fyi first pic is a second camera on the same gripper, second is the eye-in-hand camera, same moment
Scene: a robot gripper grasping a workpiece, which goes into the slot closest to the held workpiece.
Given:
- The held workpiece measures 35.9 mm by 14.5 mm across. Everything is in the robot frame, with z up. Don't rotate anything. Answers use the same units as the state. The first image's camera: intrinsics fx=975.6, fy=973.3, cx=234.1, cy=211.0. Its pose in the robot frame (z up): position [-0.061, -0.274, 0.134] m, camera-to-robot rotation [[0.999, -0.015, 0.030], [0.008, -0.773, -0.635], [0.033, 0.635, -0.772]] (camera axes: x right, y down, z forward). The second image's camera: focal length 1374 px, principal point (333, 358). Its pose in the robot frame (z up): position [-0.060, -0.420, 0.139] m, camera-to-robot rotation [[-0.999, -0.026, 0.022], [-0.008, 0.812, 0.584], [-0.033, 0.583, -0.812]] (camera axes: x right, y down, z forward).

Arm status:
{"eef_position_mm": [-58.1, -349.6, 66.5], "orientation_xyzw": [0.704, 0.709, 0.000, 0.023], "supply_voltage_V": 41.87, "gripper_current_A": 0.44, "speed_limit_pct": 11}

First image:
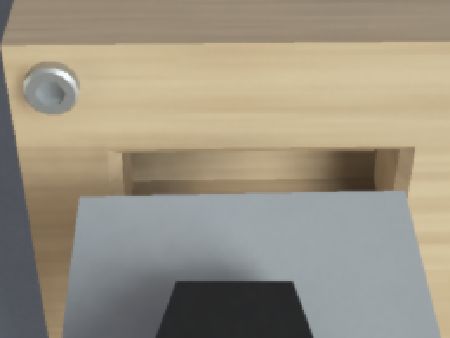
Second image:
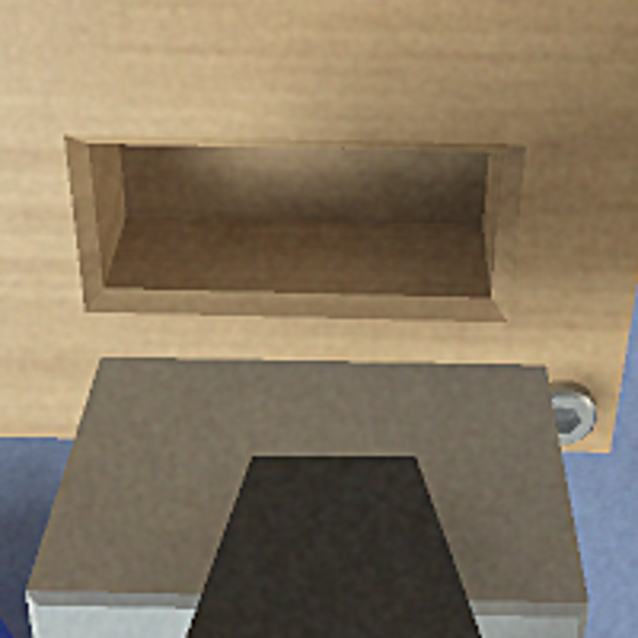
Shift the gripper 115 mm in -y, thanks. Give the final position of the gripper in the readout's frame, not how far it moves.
[-58.1, -464.6, 66.5]
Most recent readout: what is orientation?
[0.704, 0.709, 0.000, 0.023]
